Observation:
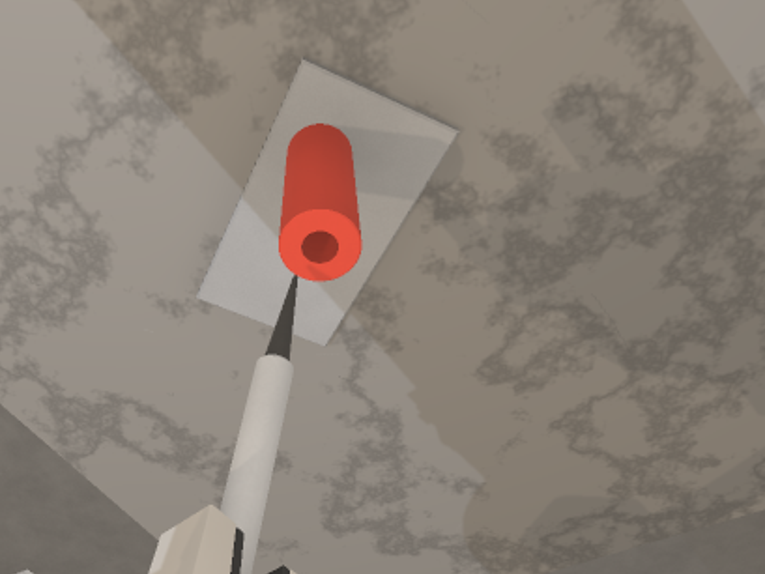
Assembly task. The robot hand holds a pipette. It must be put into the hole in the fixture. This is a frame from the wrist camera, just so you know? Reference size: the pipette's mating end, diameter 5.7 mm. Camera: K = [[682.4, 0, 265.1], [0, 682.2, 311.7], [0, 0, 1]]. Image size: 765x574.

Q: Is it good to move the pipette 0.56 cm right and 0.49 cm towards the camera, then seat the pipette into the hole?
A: Not yet. Swing the pipette's tail end 8° right and 18° towards the camera, pivoting on its leading end. Then make that move, and guide it straight in.
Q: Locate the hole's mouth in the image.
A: (319, 247)
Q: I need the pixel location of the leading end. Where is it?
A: (295, 276)
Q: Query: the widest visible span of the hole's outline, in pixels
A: 37 px
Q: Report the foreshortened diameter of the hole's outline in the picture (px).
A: 32 px
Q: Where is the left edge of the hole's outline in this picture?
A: (301, 247)
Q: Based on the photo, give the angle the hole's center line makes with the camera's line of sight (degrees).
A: 30°
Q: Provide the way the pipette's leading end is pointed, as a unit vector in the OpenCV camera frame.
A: [0.20, -0.79, 0.58]
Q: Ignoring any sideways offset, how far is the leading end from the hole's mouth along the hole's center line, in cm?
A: 0.54 cm
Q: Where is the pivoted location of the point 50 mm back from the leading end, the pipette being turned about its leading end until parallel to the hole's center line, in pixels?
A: (288, 430)
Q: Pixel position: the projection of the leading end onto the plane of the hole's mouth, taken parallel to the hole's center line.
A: (296, 264)
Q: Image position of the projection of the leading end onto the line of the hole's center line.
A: (320, 259)
